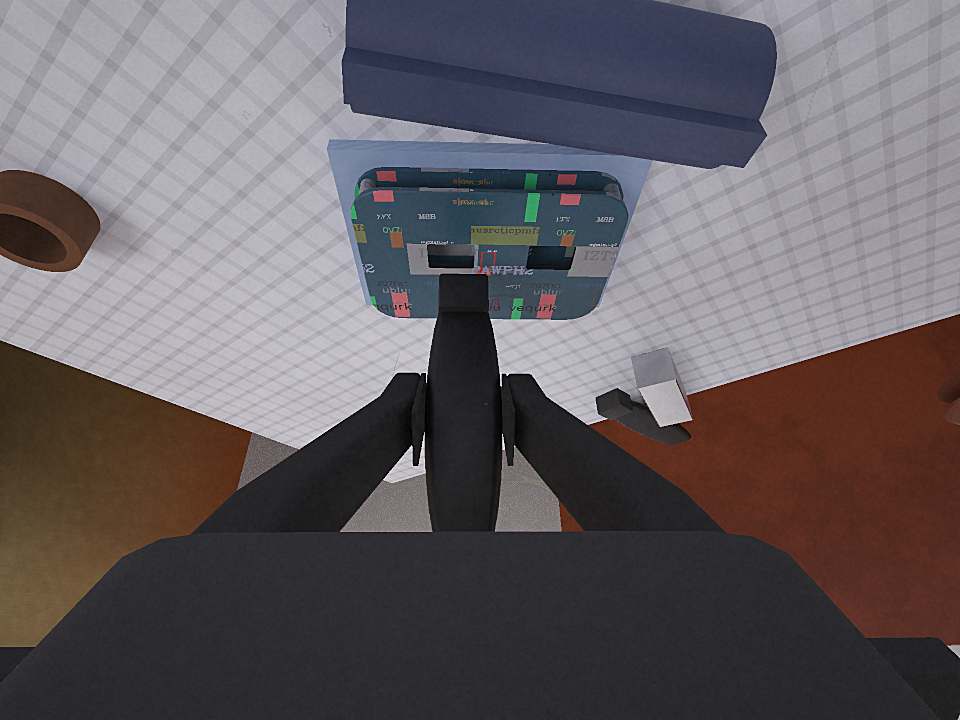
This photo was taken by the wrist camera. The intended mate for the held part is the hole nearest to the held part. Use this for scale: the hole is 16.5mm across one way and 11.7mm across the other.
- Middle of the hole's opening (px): (451, 256)
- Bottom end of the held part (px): (463, 283)
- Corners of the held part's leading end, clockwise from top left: (440, 273), (486, 273), (485, 292), (441, 292)
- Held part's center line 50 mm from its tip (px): (463, 423)
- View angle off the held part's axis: 55.4°
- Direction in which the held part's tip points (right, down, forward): [-0.01, -0.90, 0.43]
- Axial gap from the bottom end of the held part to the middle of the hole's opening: 12.2 mm
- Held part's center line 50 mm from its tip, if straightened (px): (462, 414)
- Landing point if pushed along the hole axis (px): (463, 257)
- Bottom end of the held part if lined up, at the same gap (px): (450, 282)

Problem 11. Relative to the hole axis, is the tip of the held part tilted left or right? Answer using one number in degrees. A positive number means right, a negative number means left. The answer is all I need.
-0.6

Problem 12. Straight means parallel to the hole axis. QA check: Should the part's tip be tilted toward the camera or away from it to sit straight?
The tip should be tilted 7.4° away from the camera.

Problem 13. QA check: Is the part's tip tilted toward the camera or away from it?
The tip is tilted 7.4° toward the camera.

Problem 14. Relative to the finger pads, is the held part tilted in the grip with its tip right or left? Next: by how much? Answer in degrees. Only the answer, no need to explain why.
Left, 0.4°

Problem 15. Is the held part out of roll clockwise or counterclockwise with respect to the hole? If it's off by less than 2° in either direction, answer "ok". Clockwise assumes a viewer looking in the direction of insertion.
ok

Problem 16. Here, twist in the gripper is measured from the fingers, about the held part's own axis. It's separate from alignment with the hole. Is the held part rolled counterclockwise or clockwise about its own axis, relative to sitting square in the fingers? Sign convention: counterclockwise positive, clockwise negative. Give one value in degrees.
0.0
